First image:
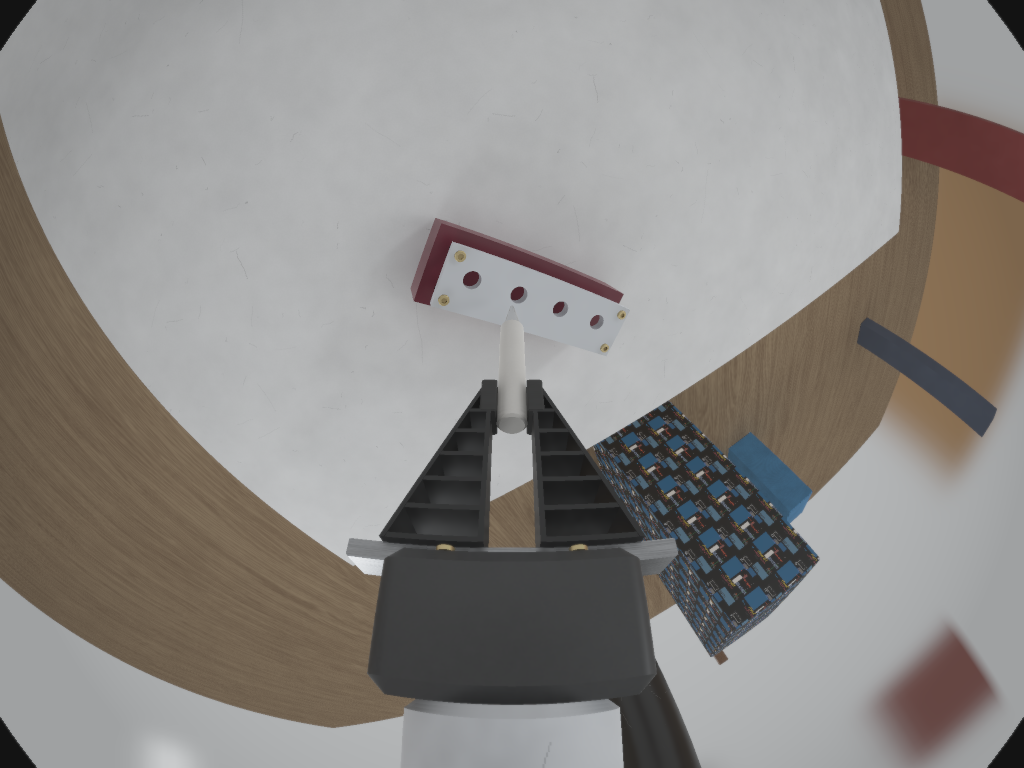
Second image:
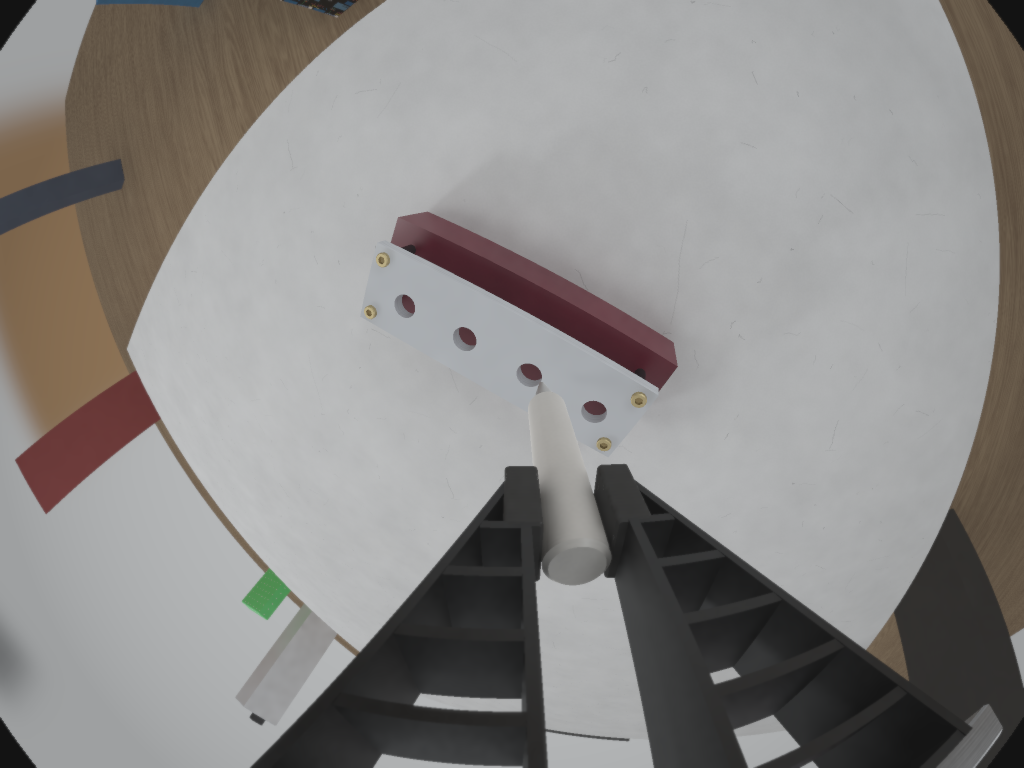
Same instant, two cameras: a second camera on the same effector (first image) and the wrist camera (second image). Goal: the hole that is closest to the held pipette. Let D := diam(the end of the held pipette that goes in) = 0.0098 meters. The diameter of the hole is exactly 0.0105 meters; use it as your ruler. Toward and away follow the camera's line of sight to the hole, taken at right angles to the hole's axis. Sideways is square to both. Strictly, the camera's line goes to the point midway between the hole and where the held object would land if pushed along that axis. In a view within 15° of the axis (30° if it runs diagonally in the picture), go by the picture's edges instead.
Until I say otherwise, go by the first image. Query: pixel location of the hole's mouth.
(519, 295)

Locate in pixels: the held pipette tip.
(512, 306)

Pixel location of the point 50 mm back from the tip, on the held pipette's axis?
(512, 364)

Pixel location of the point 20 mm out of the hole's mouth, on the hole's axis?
(531, 307)

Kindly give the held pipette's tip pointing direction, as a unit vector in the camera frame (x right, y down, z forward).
[0.00, -0.68, 0.74]

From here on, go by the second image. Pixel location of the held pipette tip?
(541, 384)

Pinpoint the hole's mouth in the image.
(529, 375)

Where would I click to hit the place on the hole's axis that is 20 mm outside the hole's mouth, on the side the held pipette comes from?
(513, 401)

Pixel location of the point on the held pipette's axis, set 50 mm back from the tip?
(556, 455)

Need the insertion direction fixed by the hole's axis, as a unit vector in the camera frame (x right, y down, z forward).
[0.31, -0.47, 0.82]

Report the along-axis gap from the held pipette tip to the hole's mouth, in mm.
10 mm

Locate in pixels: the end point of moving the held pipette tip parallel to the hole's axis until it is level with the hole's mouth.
(548, 372)

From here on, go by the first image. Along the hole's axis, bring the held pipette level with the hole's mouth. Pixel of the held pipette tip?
(506, 300)

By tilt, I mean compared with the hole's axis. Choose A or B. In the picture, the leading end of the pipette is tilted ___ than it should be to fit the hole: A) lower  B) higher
B

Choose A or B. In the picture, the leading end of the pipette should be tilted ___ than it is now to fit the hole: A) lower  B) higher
A

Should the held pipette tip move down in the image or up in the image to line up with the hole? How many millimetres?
Up, 3 mm

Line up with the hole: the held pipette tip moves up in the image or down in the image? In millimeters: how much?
Up, 3 mm
